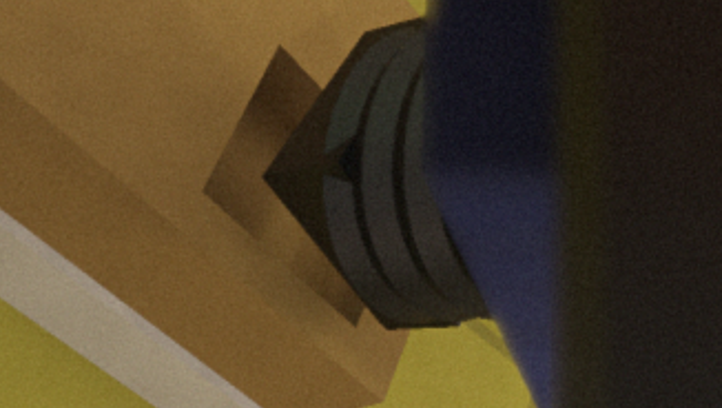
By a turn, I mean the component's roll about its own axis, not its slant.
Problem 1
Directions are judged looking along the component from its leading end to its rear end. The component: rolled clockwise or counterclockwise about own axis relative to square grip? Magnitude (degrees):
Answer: Counterclockwise, 26°
